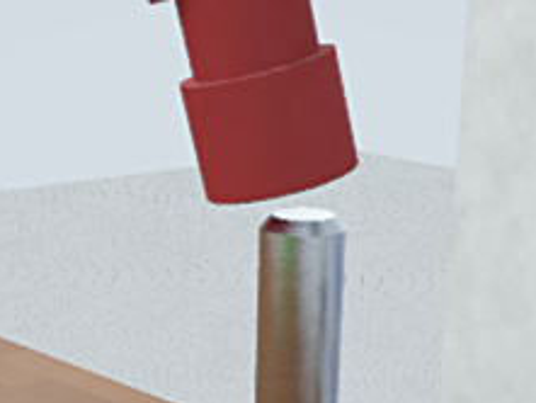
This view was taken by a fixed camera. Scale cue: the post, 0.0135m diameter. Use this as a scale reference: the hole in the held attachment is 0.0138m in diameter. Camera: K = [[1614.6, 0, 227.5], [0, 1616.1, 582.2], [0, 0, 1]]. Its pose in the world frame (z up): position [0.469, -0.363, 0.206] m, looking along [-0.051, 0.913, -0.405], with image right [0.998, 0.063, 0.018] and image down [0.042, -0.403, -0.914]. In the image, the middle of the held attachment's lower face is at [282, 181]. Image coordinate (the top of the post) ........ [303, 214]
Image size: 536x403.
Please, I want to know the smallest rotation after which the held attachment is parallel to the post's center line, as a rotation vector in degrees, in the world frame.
[-2, 14, 0]

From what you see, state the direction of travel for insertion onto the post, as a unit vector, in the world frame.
[0.00, 0.00, -1.00]

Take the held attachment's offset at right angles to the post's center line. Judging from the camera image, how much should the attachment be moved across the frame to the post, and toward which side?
3.4 mm toward the right

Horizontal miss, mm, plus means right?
-3.4 mm

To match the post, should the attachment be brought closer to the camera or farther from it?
Closer

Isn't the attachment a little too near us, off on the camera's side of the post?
No

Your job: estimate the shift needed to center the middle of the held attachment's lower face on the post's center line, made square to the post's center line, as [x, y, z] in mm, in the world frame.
[3.5, -5.6, 0.0]

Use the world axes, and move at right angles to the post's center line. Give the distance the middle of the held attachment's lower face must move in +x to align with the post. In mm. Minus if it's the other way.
3.5

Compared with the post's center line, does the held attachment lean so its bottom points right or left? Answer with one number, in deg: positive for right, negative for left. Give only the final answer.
14

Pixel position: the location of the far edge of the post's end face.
[303, 208]

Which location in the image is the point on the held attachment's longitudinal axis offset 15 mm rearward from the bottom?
[260, 83]

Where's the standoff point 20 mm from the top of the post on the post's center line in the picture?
[308, 77]

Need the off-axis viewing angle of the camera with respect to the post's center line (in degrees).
79°

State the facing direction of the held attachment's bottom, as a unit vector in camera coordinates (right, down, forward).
[0.23, 0.88, 0.40]

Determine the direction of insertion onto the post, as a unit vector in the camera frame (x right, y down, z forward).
[-0.02, 0.91, 0.40]

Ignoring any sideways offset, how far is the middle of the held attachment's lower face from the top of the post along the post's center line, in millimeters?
3.8 mm

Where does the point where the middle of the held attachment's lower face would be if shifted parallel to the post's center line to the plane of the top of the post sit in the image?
[281, 206]
